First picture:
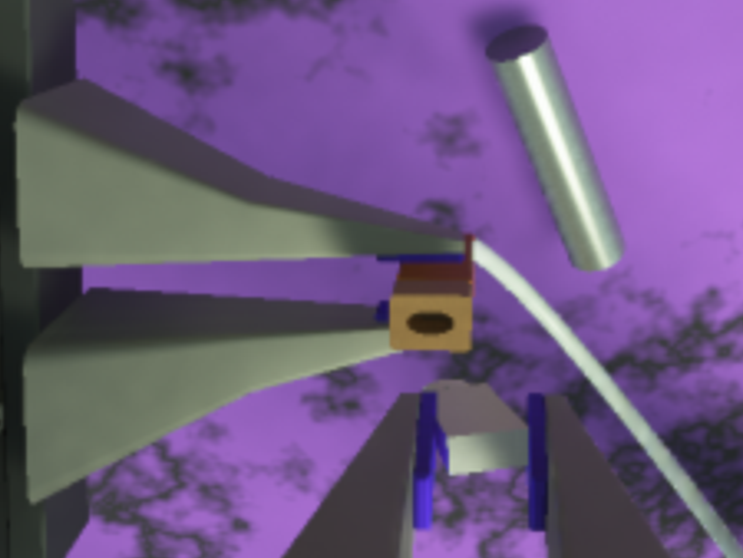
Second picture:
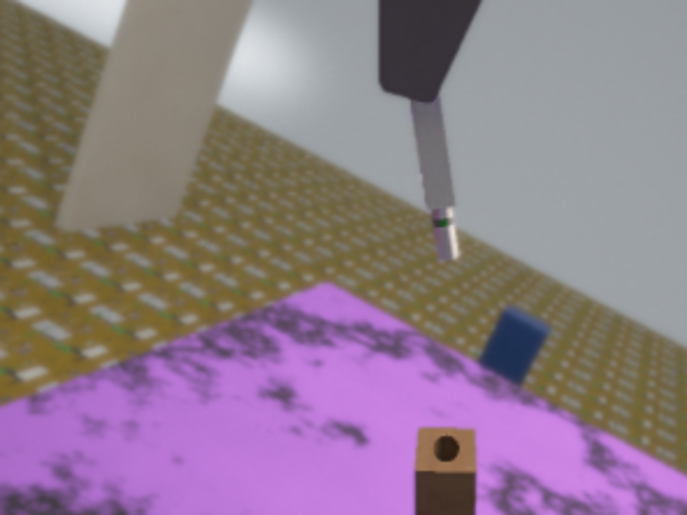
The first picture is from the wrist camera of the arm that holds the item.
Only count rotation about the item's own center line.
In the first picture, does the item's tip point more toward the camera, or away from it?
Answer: away
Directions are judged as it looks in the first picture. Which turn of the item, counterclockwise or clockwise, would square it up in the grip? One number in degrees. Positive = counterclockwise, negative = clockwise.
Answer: -5
